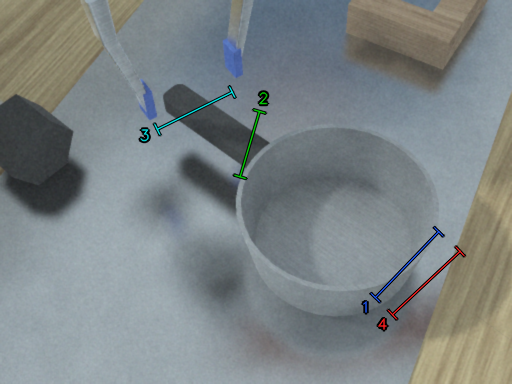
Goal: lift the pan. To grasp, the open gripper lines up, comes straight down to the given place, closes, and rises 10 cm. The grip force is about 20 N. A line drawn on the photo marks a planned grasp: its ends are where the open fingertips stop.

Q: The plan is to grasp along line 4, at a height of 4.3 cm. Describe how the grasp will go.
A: The fingers miss it, and close on air.
